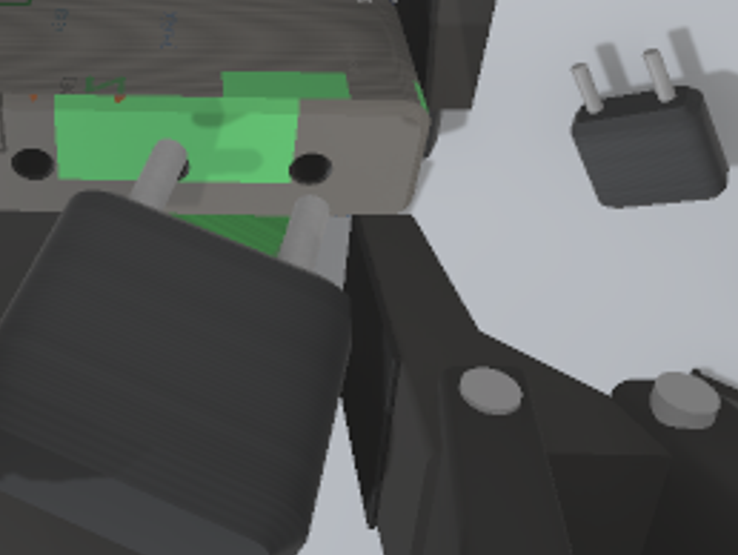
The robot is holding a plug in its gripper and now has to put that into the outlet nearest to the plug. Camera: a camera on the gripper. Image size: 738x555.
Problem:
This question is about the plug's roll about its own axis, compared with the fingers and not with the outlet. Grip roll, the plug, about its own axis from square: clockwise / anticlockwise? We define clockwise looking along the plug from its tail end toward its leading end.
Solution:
Clockwise

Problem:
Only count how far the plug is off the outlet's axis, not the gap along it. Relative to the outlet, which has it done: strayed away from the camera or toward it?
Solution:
toward

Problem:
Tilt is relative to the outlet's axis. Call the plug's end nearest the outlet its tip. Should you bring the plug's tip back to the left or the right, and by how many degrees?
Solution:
The left, 18°

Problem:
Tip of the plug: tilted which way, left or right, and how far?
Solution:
18° to the right

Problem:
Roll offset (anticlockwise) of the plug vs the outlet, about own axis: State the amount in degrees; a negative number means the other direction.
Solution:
-12

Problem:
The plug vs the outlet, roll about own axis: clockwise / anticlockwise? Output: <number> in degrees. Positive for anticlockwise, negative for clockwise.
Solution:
-12

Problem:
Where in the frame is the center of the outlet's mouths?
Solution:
(239, 168)

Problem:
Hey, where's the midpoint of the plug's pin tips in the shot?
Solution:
(242, 177)

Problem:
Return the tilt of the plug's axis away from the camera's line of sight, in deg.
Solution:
46°

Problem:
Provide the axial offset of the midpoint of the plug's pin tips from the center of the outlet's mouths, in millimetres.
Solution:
6 mm

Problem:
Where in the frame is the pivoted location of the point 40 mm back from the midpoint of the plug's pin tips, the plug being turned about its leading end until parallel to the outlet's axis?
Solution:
(262, 471)

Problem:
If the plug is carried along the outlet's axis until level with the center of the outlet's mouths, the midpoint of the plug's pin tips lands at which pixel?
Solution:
(239, 145)
